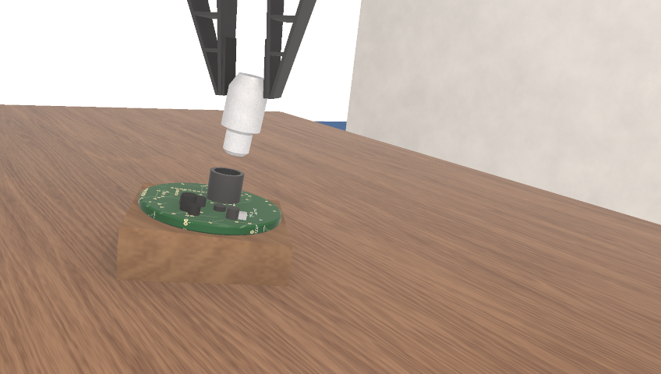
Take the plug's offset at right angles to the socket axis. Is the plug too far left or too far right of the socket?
right
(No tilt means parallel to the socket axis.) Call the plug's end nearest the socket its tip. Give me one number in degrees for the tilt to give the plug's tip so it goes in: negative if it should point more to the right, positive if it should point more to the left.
-3°
